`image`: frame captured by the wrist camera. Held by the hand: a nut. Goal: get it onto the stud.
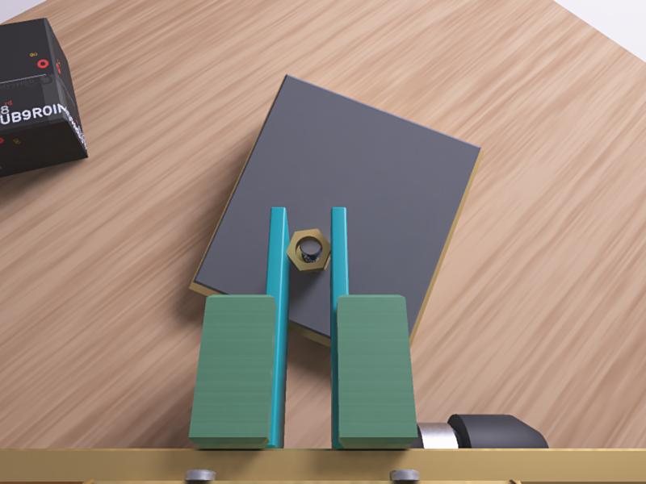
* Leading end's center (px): [309, 253]
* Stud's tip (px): [310, 243]
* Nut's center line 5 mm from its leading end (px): [308, 249]
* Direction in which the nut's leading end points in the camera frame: [0.00, 0.21, 0.98]
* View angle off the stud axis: 9°
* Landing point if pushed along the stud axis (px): [309, 253]
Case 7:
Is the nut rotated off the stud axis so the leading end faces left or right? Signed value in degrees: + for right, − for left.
-1
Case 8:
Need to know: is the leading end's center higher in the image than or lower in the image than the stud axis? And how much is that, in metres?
0.0025 m lower
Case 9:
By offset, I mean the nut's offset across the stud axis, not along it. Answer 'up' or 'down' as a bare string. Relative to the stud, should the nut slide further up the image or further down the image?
up
